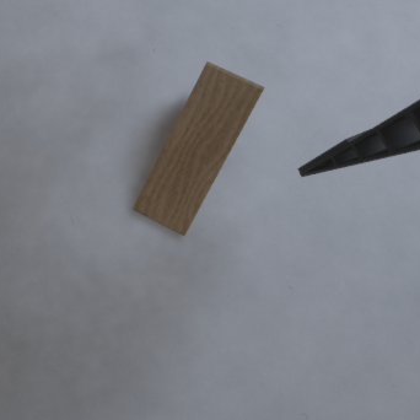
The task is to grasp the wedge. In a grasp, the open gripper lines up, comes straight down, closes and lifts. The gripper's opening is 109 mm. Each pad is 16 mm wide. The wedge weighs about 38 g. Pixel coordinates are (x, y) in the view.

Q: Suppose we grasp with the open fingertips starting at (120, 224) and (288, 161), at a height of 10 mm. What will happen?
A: It slips out of the fingers as they lift.
